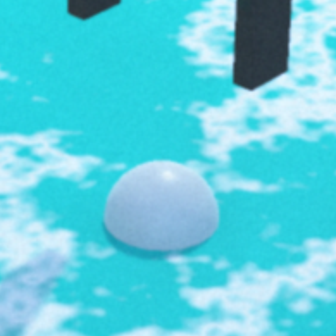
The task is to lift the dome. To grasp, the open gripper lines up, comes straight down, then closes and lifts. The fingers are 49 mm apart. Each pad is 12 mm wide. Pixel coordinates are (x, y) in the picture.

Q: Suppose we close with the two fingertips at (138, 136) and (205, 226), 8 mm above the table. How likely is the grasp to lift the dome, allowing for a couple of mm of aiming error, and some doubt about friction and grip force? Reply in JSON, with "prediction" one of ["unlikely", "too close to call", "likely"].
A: {"prediction": "too close to call"}
